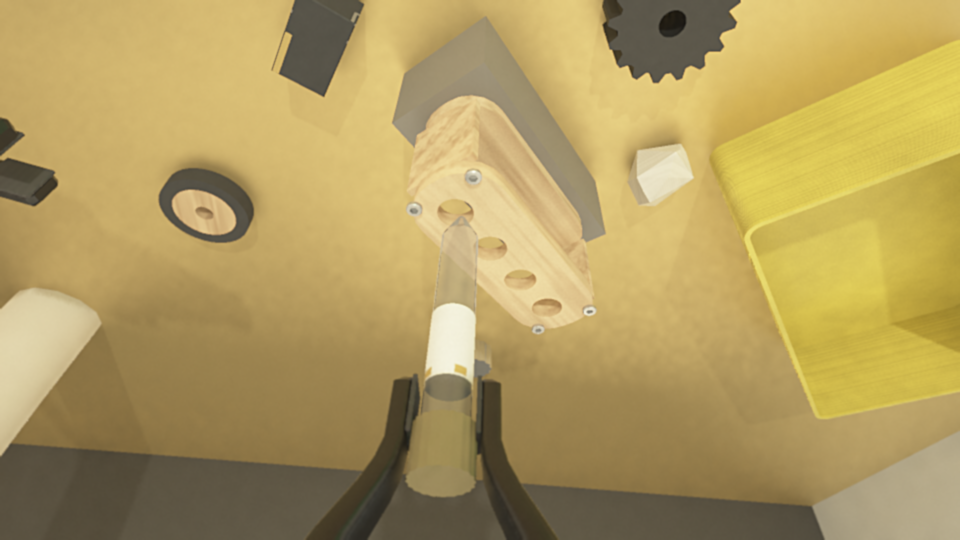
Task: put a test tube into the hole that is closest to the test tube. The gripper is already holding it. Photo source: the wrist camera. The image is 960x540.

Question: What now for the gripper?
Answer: Swing the test tube's rear end 5 degrees farther from the camera, pivoting on its tip. Move the test tube 2.5 mm left and 0.6 mm closer to the camera. Then guide it straight in.

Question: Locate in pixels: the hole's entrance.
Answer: (455, 213)

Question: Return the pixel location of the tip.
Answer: (461, 219)

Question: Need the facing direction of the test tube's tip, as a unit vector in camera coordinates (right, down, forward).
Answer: [0.02, -0.68, 0.73]

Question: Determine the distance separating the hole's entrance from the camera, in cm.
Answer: 19.9 cm

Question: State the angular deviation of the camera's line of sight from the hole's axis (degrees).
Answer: 42 degrees

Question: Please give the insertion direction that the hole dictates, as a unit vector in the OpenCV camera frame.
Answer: [0.02, -0.75, 0.67]

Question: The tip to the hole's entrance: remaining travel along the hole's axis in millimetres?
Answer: 2.6 mm

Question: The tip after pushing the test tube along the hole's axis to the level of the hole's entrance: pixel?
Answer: (461, 214)

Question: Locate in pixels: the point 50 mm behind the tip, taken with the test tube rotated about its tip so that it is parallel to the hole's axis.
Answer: (454, 327)

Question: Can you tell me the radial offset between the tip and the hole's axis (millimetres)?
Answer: 2.5 mm
